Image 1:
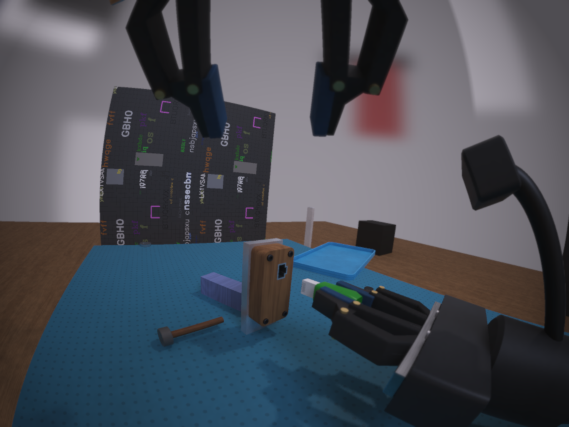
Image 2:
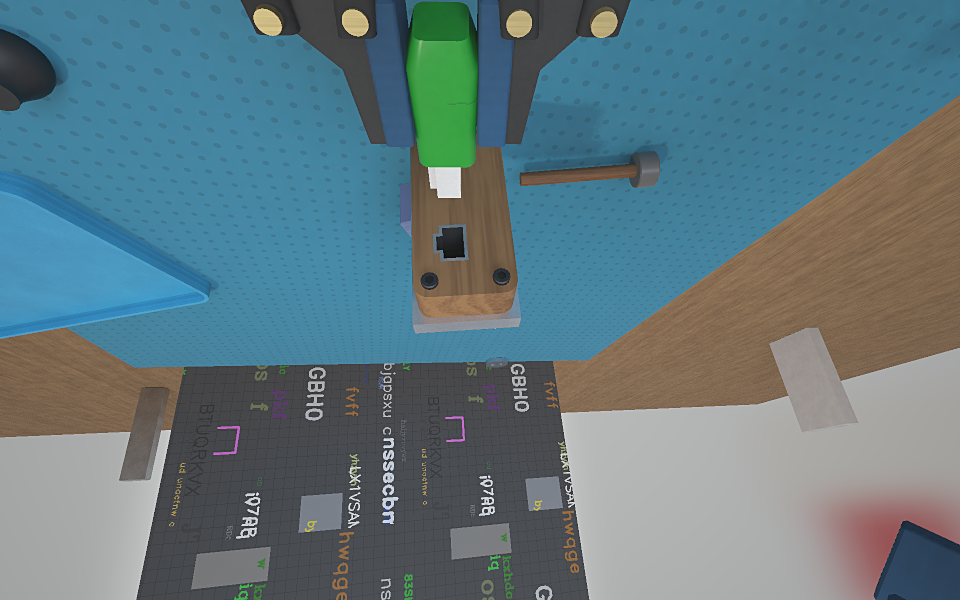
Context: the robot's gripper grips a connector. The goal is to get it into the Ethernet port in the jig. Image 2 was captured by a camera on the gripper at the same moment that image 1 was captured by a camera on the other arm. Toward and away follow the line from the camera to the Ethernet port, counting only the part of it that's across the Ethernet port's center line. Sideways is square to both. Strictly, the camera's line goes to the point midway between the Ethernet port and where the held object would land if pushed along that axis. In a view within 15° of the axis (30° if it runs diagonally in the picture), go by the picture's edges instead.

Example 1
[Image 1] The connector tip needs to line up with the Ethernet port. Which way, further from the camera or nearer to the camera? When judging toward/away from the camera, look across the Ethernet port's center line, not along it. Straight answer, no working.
Nearer

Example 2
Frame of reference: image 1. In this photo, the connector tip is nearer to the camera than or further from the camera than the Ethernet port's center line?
Further
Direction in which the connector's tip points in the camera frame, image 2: [-0.03, 0.38, 0.92]
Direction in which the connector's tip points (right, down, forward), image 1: [-0.70, -0.09, 0.71]

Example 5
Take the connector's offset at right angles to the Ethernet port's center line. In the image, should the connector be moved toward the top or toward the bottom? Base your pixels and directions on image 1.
Top

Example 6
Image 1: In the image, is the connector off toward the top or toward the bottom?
Bottom
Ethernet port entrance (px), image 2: (453, 242)

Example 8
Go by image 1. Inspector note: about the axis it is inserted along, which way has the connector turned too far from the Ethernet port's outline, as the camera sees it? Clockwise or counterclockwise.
clockwise
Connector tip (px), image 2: (449, 182)
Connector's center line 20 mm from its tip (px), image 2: (446, 132)
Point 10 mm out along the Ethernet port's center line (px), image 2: (452, 225)
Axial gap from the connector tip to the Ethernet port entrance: 26 mm
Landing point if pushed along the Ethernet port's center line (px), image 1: (281, 275)

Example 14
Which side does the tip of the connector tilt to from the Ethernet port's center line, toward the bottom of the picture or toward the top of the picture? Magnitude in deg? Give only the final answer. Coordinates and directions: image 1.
2° down
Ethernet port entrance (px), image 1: (281, 271)
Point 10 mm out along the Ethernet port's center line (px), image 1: (289, 274)
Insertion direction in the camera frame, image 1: [-0.70, -0.13, 0.70]
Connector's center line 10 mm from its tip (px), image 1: (313, 289)
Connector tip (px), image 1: (304, 285)
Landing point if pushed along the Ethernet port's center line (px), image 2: (452, 232)
